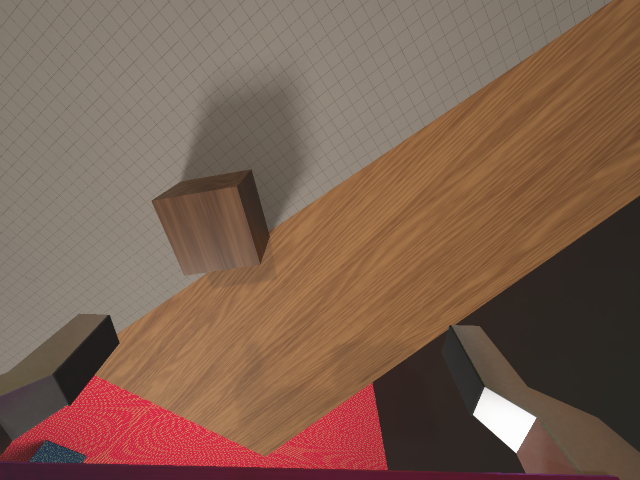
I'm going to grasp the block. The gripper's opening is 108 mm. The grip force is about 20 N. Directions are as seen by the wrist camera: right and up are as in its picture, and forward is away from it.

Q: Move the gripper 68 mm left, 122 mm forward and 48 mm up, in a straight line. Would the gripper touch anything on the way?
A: No.

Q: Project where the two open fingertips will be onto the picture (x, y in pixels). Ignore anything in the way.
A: [135, 214] and [283, 219]

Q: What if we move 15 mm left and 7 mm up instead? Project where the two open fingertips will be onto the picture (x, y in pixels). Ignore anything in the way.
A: [70, 308] and [401, 318]

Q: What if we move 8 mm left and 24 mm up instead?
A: [90, 256] and [420, 267]
